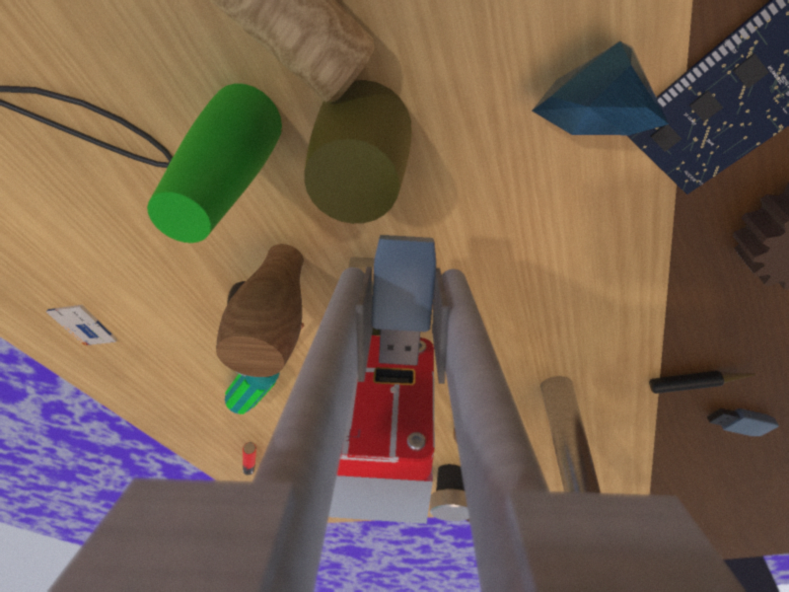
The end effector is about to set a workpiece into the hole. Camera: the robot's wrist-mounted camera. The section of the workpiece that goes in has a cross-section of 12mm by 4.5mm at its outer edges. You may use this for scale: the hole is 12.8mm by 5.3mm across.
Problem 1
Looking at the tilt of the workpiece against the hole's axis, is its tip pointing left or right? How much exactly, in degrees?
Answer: Left, 3°
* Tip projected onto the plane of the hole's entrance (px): (397,382)
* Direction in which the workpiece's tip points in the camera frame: [-0.06, 0.95, 0.32]
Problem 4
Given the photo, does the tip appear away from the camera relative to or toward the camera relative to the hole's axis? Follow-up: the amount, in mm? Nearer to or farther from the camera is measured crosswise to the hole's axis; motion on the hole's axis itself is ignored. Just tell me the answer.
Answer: Toward, 2.4 mm
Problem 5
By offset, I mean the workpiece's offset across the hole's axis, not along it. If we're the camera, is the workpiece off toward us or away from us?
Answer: toward us
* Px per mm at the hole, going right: 3.0
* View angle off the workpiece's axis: 62°
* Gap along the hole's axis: 11.6 mm
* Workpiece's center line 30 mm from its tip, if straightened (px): (398,293)
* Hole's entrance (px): (394,376)
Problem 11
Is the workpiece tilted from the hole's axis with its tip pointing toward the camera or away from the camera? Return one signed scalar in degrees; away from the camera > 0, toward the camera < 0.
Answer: -26
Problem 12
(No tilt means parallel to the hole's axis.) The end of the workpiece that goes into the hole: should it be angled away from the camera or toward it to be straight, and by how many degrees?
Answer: Away from the camera, 26°
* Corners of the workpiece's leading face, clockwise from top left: (379,356), (417,359), (417,366), (378,363)
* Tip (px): (398,361)
